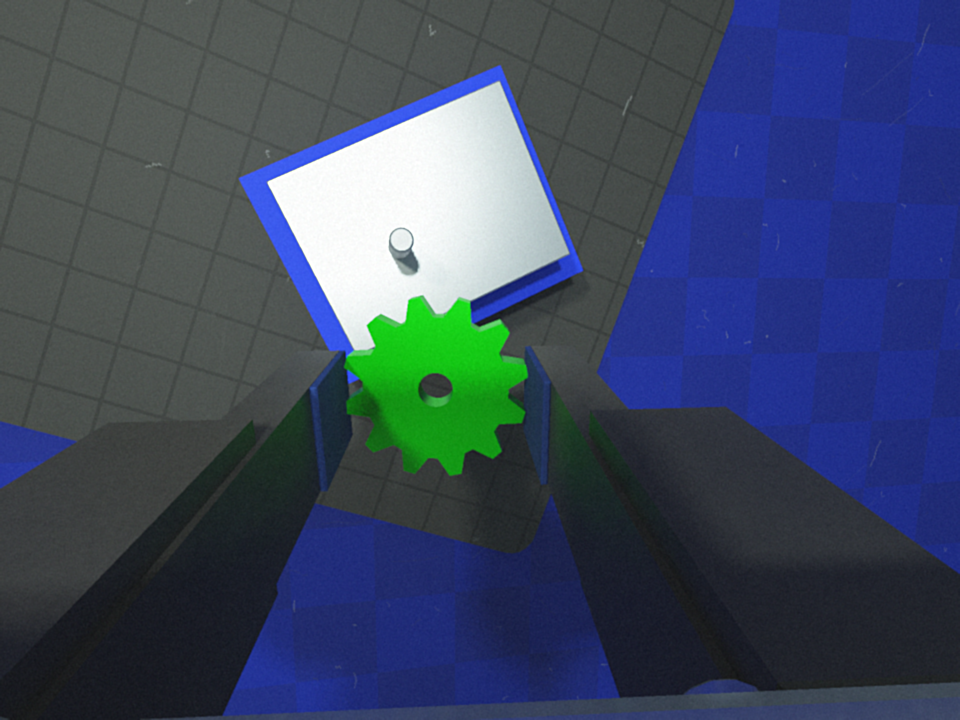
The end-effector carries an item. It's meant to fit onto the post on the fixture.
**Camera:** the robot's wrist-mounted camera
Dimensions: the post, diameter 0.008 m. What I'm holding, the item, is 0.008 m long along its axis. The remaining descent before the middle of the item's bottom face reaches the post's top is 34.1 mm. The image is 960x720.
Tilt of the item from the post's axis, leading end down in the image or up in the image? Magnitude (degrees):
4° up

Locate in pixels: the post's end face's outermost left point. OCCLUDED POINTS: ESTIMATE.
(391, 239)

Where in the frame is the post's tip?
(401, 239)

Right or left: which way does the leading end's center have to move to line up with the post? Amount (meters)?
0.0072 m left

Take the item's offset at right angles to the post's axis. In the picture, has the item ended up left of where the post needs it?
No

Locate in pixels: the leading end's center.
(437, 382)

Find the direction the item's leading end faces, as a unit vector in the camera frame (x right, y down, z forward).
[0.01, -0.21, 0.98]

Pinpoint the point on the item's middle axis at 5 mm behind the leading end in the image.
(436, 387)

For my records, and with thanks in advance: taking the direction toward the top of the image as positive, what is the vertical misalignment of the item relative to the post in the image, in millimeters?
-38.3 mm

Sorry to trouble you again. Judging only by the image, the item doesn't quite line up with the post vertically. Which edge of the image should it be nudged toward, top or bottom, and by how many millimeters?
Top, 38.3 mm

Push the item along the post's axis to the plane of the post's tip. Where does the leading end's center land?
(426, 363)

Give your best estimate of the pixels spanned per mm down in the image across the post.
3.4

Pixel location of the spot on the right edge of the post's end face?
(411, 240)

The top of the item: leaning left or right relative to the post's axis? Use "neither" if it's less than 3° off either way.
Left

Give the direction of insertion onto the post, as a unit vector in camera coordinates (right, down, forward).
[-0.17, -0.14, 0.98]
